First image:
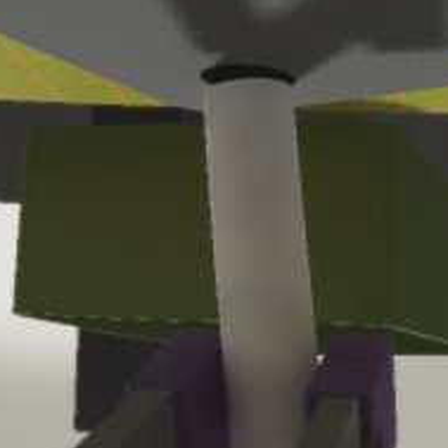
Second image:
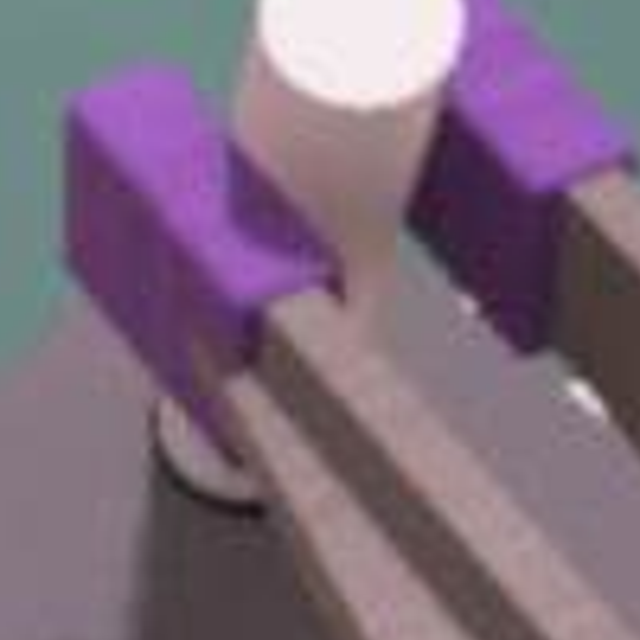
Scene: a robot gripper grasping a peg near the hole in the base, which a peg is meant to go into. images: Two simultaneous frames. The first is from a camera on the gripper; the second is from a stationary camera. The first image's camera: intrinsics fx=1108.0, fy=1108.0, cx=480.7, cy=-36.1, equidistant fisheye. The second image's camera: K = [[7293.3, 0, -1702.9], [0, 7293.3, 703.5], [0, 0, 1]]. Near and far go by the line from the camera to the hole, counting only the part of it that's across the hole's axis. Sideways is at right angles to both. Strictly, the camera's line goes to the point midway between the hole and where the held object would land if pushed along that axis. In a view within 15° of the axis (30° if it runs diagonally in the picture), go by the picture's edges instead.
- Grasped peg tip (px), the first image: [247, 92]
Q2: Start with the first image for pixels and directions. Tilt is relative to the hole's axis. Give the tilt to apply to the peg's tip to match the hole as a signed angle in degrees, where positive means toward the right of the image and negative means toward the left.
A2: +7°
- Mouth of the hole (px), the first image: [247, 78]
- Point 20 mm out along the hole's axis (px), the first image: [240, 222]
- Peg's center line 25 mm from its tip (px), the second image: [285, 282]
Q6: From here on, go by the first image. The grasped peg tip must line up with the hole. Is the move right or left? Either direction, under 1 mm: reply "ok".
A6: ok
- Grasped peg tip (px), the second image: [246, 420]
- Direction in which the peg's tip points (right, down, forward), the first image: [-0.13, -0.92, 0.38]
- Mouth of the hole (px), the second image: [243, 433]
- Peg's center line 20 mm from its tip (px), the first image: [258, 235]
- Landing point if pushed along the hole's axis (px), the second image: [240, 431]
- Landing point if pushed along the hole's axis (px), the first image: [248, 79]
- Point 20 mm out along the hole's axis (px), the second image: [305, 313]
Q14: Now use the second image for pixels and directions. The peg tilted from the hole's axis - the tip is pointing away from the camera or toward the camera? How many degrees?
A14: 5 degrees away
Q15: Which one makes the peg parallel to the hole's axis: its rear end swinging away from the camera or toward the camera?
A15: Away
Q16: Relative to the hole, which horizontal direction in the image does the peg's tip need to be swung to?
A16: Left
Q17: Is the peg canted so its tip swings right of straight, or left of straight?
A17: Right
